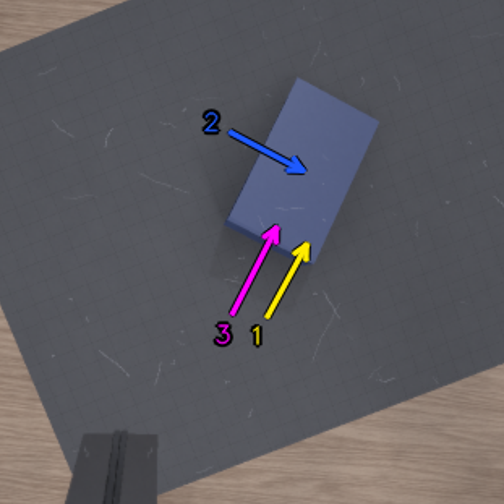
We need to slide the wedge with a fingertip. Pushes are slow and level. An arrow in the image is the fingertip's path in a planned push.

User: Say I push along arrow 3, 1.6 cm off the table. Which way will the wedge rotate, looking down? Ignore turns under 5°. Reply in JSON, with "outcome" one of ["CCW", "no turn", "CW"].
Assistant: {"outcome": "no turn"}
